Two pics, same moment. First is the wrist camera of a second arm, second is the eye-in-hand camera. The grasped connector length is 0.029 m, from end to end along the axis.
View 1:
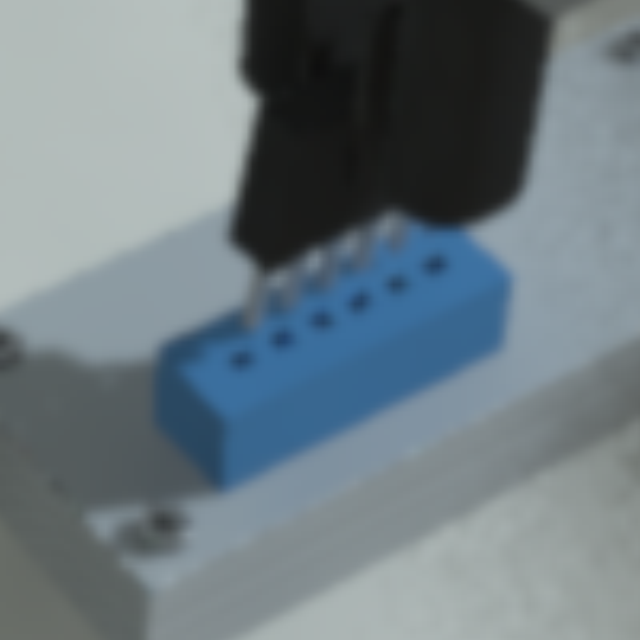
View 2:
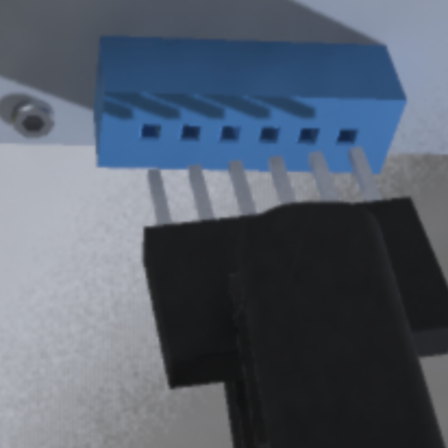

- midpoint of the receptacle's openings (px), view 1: (338, 310)
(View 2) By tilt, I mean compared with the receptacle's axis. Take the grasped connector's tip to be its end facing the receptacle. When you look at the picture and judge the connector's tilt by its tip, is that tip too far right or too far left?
The tip is too far left.
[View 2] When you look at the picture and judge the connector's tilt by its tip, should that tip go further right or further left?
The tip should go further right.
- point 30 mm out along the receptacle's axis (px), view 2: (289, 318)
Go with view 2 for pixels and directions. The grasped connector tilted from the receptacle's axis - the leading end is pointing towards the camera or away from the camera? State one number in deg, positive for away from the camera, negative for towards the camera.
-5.3
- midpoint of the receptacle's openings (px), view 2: (248, 134)
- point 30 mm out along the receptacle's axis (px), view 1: (360, 92)
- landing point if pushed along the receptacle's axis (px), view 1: (339, 310)
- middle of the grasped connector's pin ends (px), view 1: (342, 275)
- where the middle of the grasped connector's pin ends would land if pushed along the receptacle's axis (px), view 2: (248, 135)
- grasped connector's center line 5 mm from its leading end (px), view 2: (264, 192)
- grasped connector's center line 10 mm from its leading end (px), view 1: (360, 205)
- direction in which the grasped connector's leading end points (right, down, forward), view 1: [-0.18, 0.68, 0.71]
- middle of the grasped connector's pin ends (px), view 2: (254, 162)
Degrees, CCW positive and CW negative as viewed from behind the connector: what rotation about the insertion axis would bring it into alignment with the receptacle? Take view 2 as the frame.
-5.5°
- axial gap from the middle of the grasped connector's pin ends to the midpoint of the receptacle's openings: 5.1 mm
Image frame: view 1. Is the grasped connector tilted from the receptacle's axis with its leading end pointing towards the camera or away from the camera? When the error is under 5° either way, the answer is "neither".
neither
